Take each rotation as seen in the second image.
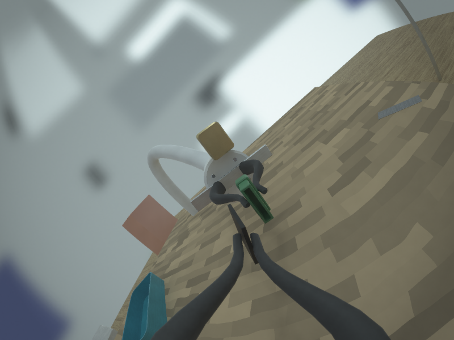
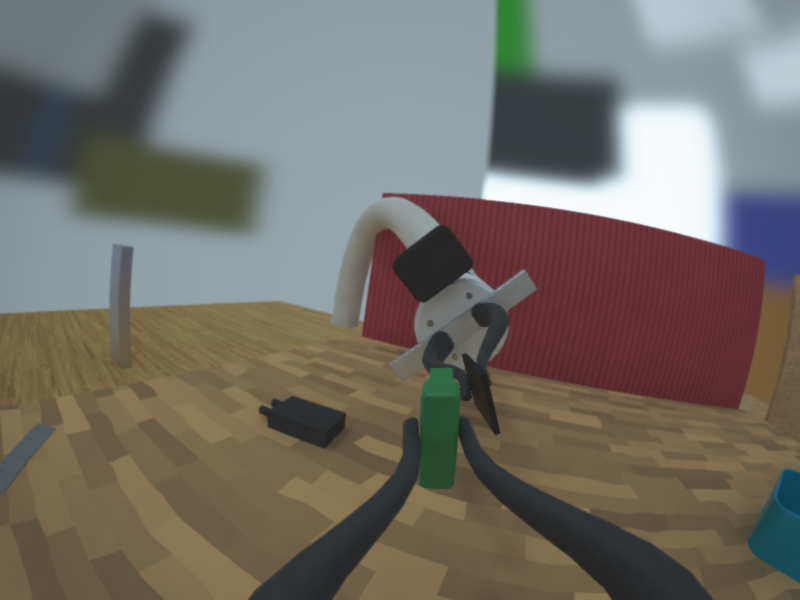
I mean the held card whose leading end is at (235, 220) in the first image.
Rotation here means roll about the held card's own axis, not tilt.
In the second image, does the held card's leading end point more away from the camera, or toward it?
toward

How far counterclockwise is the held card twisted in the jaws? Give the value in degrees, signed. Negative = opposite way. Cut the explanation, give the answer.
-20

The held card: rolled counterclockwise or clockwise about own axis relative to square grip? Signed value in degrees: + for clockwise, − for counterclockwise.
20
